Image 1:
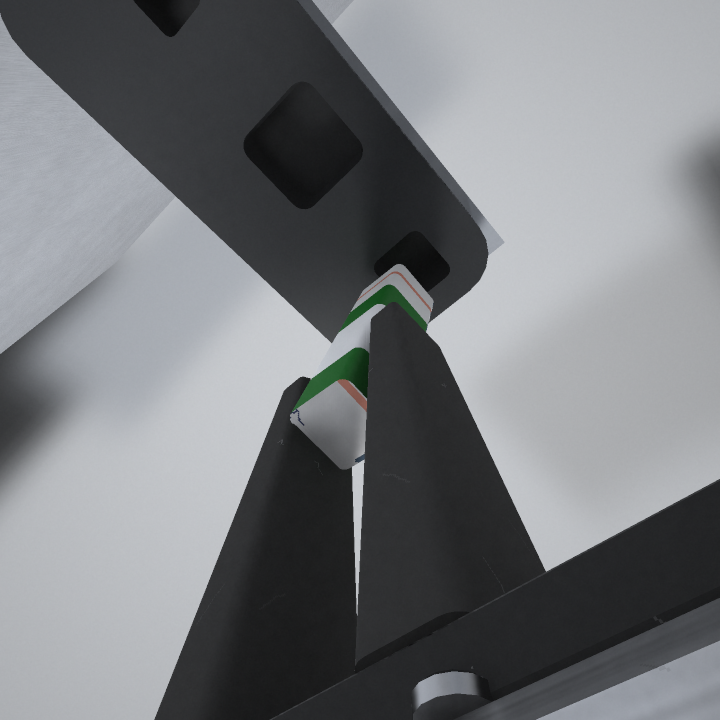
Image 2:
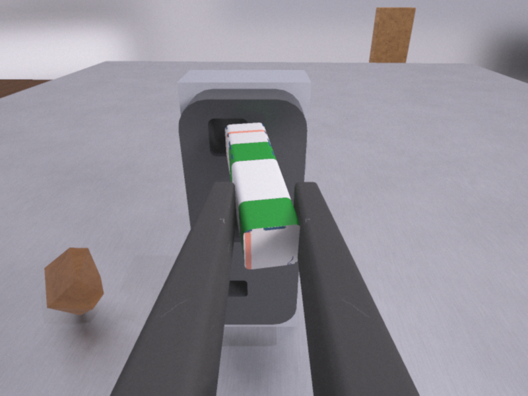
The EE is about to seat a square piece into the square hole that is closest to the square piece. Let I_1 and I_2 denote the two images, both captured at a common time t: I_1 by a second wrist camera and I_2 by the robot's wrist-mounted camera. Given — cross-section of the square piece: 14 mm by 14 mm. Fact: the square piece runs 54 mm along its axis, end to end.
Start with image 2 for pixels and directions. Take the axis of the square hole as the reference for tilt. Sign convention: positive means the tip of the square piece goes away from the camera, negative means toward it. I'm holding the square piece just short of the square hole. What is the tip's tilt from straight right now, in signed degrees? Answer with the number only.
-6

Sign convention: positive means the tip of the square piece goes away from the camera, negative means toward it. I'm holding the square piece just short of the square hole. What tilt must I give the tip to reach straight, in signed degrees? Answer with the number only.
6

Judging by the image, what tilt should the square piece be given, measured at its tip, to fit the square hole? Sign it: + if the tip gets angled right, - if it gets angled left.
11°

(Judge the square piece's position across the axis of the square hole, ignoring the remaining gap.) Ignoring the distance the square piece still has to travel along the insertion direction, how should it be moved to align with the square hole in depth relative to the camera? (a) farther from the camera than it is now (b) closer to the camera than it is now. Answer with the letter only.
a

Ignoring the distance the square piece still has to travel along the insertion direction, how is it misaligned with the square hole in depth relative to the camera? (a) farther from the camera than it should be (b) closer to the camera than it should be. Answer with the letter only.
b

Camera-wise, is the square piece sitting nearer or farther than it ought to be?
nearer

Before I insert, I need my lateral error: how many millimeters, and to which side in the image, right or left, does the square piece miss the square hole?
6 mm, right

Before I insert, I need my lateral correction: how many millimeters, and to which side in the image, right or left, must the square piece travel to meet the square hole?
6 mm, left
